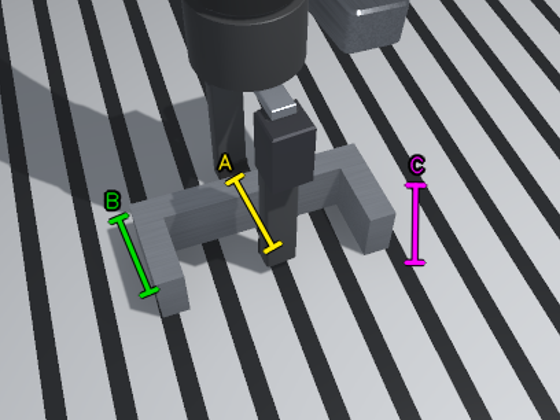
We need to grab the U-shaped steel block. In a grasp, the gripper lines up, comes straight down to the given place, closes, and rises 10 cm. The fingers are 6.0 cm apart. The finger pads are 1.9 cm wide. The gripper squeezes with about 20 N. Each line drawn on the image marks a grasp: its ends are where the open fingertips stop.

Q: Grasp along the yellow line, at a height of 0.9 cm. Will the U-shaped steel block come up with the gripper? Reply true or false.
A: true
